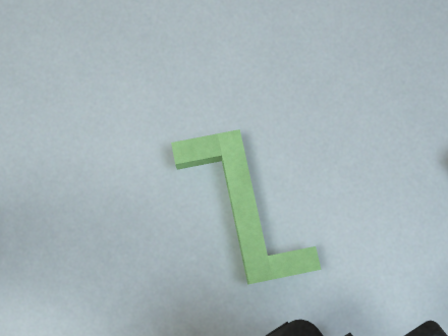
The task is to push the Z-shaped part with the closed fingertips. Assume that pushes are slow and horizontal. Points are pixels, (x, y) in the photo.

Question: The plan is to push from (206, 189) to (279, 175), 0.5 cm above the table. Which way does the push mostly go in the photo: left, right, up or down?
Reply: right

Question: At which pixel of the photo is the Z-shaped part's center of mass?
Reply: (243, 206)

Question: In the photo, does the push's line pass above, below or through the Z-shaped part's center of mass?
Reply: Above it

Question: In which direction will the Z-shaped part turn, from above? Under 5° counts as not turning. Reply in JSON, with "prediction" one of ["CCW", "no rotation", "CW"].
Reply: {"prediction": "CW"}
